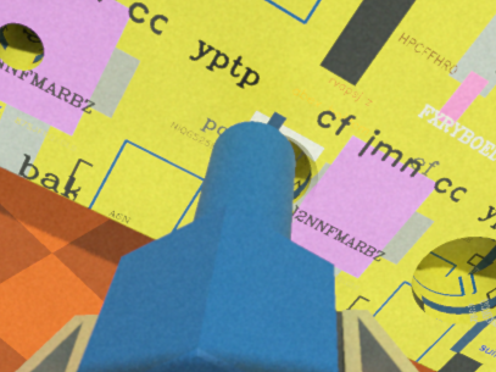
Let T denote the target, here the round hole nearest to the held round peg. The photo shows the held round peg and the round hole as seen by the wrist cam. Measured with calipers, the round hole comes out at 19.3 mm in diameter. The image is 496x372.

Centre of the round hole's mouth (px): [267, 177]
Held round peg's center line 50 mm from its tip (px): [232, 288]
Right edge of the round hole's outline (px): [311, 180]
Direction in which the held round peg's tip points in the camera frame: [0.02, -0.56, 0.83]
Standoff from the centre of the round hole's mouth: 11.9 mm
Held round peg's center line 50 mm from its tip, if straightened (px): [238, 330]
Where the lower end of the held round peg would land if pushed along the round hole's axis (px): [256, 127]
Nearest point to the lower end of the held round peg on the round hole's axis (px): [265, 208]
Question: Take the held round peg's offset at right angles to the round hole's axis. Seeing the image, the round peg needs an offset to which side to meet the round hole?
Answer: The right
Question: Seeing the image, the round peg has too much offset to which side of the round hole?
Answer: The left
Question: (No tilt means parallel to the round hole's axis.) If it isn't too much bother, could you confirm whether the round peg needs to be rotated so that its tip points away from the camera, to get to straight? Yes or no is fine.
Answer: No
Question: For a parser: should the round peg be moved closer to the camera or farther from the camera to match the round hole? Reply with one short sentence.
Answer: It should be moved farther from the camera.
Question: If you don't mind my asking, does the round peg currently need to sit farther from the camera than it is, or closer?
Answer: farther
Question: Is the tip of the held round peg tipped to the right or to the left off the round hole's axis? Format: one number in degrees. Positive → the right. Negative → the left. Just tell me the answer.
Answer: +1
